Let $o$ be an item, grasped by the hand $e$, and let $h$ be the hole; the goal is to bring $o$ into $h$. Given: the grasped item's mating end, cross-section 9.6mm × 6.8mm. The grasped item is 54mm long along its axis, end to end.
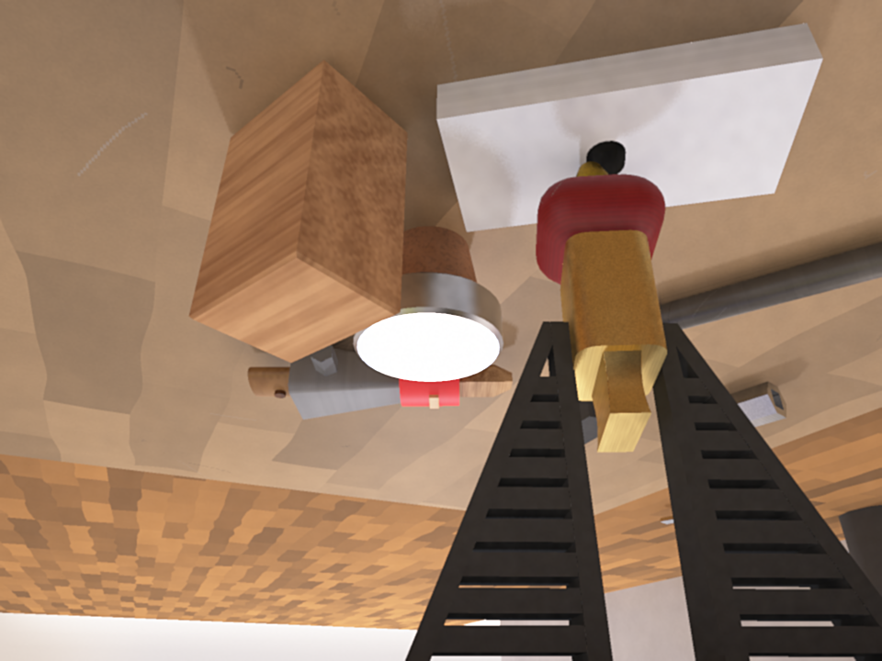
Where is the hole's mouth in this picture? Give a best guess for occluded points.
(605, 160)
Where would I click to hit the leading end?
(589, 172)
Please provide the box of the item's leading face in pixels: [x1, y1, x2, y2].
[577, 161, 600, 182]
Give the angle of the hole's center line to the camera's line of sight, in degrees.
47°
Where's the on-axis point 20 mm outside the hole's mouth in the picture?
(620, 243)
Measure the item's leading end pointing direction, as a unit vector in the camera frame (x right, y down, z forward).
[0.02, -0.87, 0.49]
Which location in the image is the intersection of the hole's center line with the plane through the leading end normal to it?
(606, 165)
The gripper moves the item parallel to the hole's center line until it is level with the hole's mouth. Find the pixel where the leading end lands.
(588, 167)
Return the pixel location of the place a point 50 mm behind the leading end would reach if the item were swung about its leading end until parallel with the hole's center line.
(625, 411)
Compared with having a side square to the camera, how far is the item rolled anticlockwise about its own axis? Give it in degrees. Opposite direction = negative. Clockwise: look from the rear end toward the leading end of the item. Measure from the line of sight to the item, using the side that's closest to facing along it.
-10
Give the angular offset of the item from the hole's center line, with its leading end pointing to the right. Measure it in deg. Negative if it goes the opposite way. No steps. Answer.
+1
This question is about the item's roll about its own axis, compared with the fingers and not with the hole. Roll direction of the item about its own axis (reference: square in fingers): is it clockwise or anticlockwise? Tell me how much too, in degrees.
Anticlockwise, 7°
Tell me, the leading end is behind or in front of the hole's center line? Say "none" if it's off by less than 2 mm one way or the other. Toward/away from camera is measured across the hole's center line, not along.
none
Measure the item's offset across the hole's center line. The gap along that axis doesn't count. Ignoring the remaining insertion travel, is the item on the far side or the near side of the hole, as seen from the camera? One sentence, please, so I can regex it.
It is on the far side.
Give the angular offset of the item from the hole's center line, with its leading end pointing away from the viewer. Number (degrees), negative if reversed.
0
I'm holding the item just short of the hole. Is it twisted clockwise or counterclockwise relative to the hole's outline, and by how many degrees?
Clockwise, 6 degrees.
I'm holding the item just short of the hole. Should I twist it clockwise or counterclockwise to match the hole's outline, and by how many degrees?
Counterclockwise, 6 degrees.
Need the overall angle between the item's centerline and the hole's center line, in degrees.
1°
